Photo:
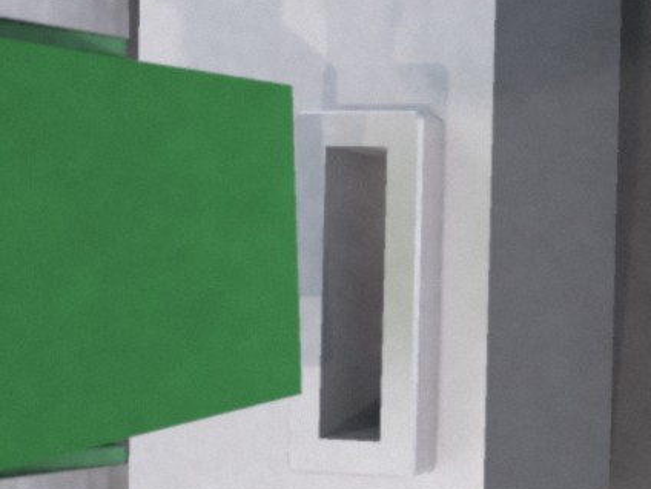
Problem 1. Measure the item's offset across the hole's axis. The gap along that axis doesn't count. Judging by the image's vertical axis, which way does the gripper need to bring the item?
Down
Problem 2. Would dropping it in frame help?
Yes
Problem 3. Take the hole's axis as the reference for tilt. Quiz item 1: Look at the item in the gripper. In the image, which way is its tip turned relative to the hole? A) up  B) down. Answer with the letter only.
A
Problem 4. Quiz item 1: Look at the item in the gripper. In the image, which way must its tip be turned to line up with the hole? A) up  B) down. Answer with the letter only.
B
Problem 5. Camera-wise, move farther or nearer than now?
Nearer
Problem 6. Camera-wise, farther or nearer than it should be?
Farther
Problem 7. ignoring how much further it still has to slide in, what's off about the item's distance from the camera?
it's too far
